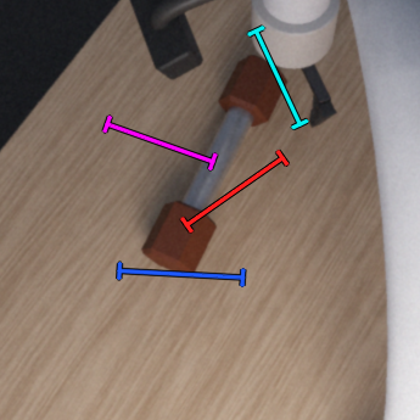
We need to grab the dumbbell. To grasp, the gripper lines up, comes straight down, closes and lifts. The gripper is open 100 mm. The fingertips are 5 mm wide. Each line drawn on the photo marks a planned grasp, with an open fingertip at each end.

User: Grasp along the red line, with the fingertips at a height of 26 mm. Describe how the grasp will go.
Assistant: A finger hits the dumbbell on the way in.
